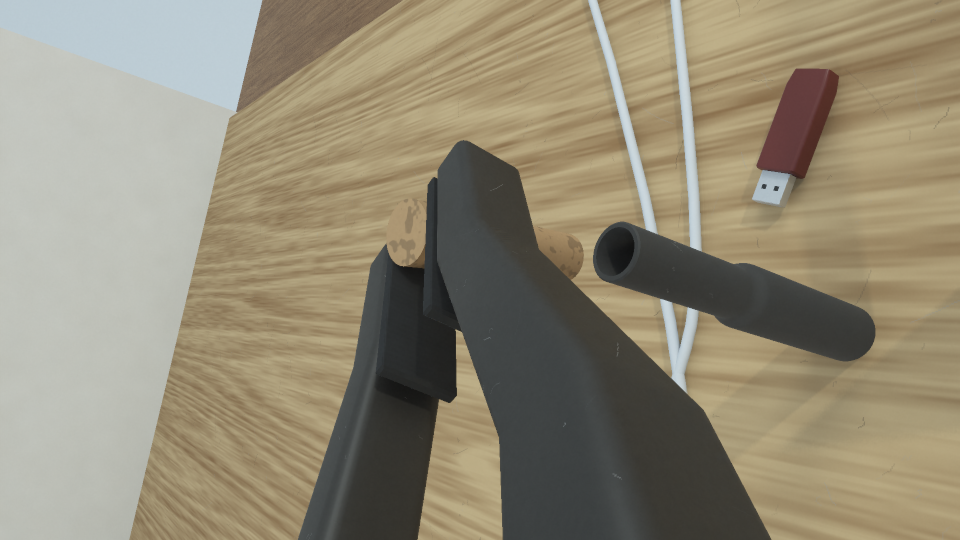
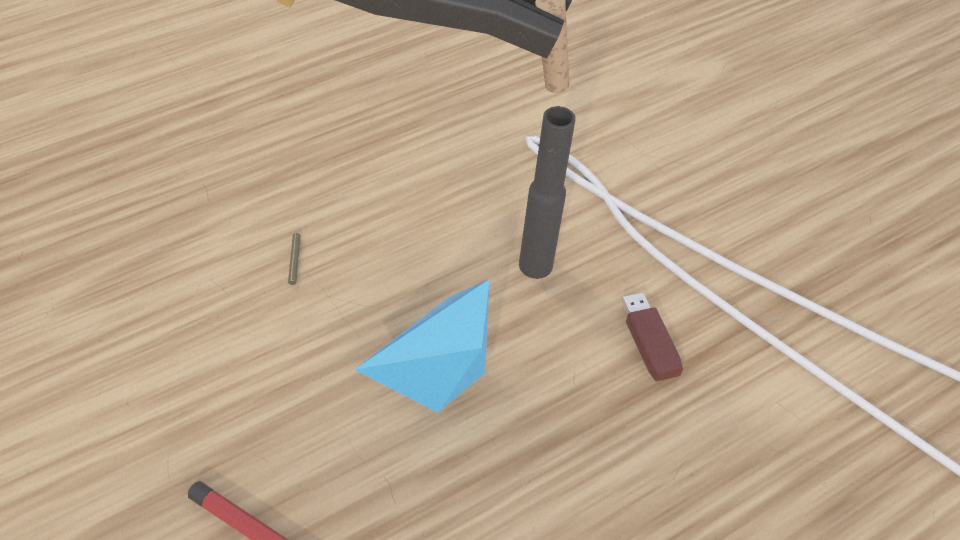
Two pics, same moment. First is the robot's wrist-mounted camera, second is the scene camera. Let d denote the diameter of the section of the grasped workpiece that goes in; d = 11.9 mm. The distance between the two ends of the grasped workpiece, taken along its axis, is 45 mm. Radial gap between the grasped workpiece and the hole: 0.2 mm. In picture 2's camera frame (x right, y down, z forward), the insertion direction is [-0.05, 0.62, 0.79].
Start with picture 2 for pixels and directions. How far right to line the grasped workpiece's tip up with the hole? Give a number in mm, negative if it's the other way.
+3.3
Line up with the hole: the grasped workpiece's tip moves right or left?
Right
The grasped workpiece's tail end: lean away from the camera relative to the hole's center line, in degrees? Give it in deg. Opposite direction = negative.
+1
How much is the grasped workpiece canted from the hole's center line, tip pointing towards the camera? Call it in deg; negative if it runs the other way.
+1
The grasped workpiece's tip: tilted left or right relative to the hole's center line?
Right
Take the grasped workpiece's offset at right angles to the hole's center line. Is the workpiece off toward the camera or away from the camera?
away from the camera
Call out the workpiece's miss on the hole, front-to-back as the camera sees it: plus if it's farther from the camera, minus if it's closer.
+4.2 mm
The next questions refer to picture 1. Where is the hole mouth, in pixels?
(614, 251)
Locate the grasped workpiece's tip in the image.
(564, 257)
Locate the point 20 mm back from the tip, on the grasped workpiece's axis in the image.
(502, 247)
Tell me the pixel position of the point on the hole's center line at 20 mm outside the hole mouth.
(554, 230)
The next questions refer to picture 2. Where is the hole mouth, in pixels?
(559, 116)
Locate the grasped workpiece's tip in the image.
(557, 84)
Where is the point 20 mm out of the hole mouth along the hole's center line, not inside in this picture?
(564, 84)
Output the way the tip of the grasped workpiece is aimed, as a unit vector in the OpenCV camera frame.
[0.13, 0.65, 0.75]
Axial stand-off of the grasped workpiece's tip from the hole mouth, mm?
15.4 mm
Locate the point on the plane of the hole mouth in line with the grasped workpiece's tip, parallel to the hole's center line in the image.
(553, 109)
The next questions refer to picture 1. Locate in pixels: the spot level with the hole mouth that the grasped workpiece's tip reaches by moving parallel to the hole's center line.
(610, 272)
